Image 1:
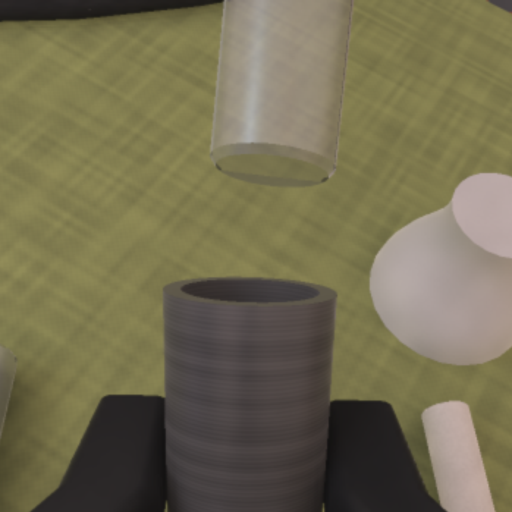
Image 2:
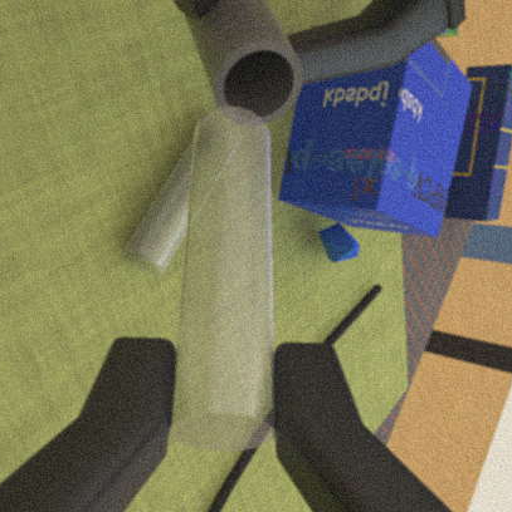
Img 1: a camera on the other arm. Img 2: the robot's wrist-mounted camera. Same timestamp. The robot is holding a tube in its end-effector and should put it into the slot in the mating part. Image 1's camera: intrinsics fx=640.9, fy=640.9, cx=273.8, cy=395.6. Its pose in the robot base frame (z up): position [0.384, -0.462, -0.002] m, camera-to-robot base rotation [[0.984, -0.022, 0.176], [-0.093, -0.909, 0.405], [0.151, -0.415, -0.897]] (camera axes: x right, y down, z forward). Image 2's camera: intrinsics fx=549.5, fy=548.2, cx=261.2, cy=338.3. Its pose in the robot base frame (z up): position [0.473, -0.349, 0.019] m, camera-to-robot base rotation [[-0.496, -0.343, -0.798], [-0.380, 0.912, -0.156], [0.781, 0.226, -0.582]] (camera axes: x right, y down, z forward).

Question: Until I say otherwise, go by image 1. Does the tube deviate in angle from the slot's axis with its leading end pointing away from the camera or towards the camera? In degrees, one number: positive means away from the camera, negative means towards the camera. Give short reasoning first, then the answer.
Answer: If it were straight, the tube would be seen about 91° from end-on
It's seen about 105° from end-on
Its rear end leans 105 - 91 = 14° away from the camera, so its leading end points towards the camera
So: -14
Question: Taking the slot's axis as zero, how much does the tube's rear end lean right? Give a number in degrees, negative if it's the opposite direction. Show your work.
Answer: Leading end at [272, 171]
10 mm back along its center line: [280, 90]
If it were straight, that would be at [275, 84]
The difference has a component of 5.8 px right
At about 8.17 px/mm, that's 5.8 / 8.17 = 0.7 mm
Its rear end leans asin(0.7 / 10) = 4° that way, so its leading end points left
So: 4
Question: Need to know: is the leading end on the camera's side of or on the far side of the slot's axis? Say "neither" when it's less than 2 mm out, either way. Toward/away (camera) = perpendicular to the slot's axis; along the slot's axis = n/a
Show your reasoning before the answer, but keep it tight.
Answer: Image 1: leading end at [272, 171], slot at [250, 289]
Image 2: leading end at [232, 135], slot at [259, 86]
Let g be the gap along the axis, d the offset away from image 1's camera, and s the offset to the right in image 1
s ≈ 2.2 mm
In image 1 it looks 14.7 mm out along the axis: 0.99 g + 0.16 d = 14.7
In image 2 it looks -9.3 mm across the axis (right is positive): -1.0 d - 0.01 s = -9.3
Solving: g = 13.3 mm, d = 9.3 mm
So: Far side
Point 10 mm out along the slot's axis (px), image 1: [252, 201]
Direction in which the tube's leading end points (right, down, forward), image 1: [-0.10, 0.99, 0.08]
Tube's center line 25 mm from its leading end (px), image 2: [229, 225]
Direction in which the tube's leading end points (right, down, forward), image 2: [-0.01, -0.86, 0.51]
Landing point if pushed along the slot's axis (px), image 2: [218, 98]
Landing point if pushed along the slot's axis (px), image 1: [268, 278]
